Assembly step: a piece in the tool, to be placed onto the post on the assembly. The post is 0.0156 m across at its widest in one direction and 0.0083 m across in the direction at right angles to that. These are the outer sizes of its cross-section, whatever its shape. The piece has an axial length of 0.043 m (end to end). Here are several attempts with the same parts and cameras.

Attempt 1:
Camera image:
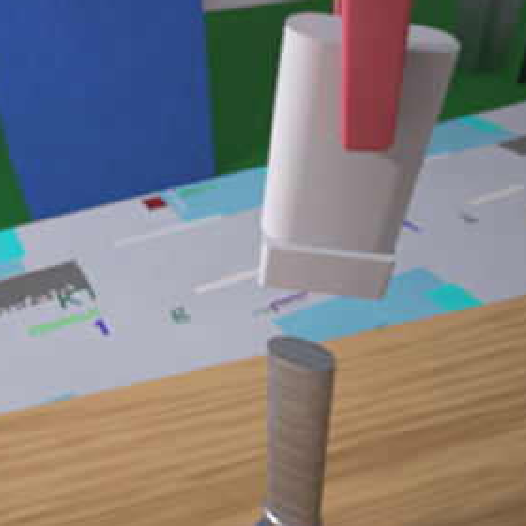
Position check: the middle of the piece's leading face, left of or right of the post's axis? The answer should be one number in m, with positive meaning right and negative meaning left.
0.0030

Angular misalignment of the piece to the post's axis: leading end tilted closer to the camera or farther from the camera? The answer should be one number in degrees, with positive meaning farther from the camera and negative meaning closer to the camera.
3

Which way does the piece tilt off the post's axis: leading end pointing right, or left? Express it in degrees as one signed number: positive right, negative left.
-7

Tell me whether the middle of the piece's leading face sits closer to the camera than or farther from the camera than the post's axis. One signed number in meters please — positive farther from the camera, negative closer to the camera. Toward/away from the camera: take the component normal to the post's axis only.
0.0037
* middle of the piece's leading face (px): (320, 268)

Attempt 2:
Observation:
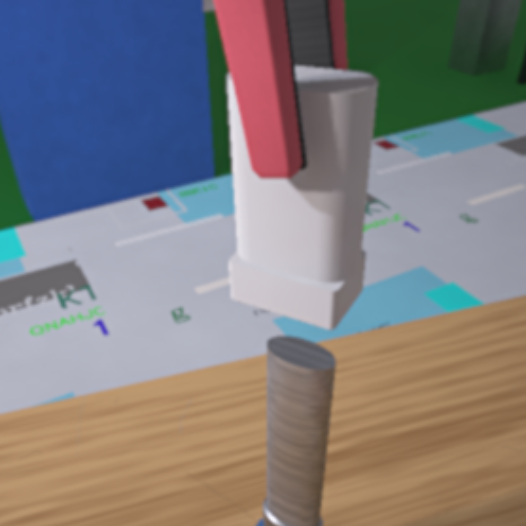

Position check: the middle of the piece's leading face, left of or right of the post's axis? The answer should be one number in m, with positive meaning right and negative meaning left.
-0.0013

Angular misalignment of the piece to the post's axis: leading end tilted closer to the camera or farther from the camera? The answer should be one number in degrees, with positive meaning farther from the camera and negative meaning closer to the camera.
-1

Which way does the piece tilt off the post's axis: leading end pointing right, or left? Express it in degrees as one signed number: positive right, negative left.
1

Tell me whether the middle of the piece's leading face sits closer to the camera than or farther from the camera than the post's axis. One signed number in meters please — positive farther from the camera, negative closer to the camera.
0.0059
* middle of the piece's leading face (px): (297, 294)

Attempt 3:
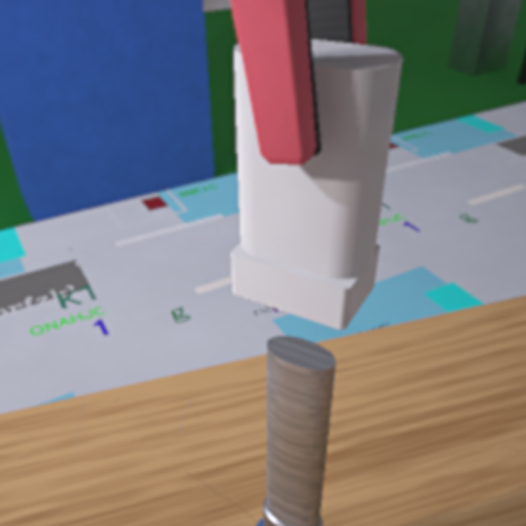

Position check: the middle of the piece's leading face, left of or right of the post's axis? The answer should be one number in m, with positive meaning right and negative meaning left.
0.0000

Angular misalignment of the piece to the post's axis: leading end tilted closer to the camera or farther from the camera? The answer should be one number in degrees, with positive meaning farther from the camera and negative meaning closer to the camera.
0

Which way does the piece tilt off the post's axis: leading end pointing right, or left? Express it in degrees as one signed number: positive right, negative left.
0

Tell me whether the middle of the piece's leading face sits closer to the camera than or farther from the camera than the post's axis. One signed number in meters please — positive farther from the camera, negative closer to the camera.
0.0000
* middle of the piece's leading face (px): (303, 289)

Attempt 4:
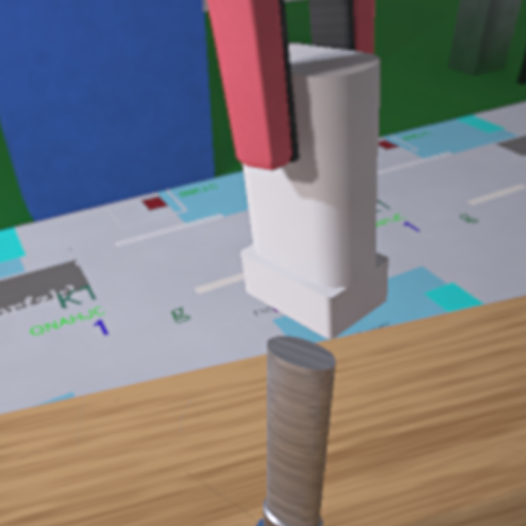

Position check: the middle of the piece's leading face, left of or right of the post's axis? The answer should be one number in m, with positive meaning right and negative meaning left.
0.0021

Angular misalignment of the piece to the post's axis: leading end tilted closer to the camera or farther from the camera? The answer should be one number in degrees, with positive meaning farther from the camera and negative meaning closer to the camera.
-1

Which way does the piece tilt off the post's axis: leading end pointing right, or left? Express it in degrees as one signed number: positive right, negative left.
6

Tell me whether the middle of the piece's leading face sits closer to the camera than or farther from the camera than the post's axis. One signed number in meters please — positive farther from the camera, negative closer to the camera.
-0.0006
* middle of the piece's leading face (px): (314, 295)

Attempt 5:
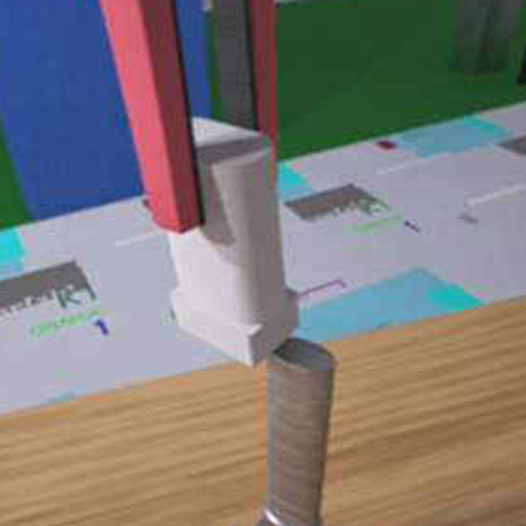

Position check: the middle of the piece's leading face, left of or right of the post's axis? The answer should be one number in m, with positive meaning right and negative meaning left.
-0.0134

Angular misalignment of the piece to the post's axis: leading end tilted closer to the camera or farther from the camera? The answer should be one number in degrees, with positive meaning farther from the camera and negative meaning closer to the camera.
3

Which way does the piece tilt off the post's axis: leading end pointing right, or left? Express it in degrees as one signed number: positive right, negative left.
5

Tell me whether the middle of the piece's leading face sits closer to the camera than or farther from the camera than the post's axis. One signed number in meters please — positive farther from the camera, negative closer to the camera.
0.0072
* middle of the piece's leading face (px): (237, 325)
